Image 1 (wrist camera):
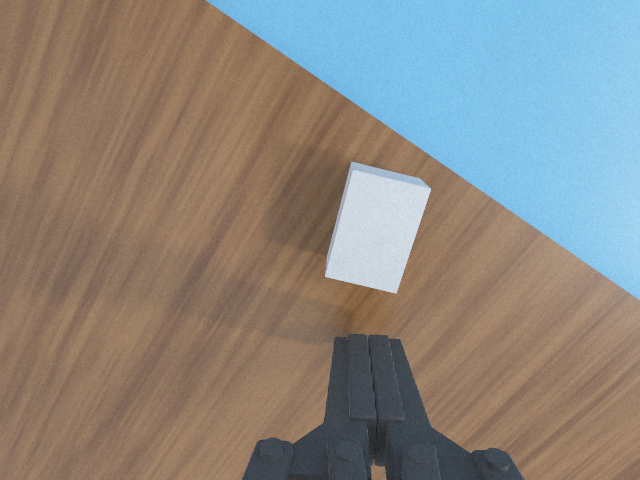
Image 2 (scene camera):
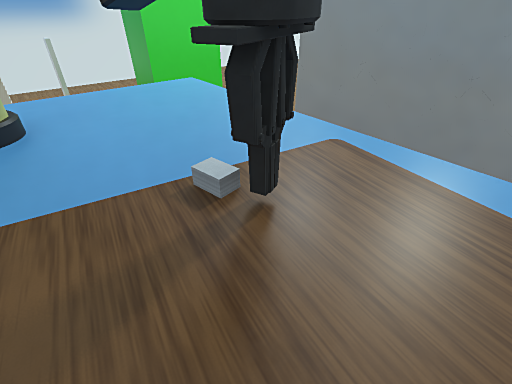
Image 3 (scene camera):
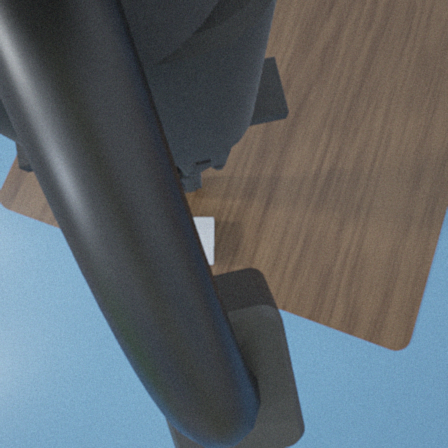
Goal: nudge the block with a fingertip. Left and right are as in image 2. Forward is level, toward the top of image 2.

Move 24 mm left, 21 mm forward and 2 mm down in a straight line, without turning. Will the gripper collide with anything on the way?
Yes.
